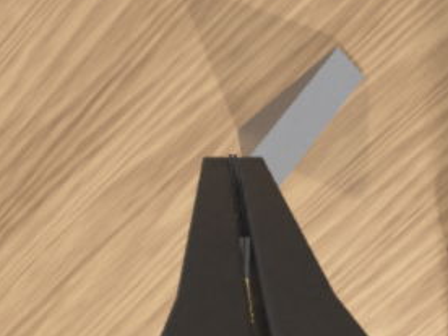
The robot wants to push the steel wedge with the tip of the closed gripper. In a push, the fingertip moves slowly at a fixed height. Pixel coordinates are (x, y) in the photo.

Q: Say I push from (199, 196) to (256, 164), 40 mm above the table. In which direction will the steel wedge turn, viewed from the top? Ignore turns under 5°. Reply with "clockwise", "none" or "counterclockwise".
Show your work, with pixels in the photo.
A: In the photo, it goes mostly right.
The center of mass is at (288, 124). Projected to the push's height, it's at (295, 142).
The push's line passes through the center of mass.
Pushing right, through the center of mass, slides it with almost no turn.
Answer: none
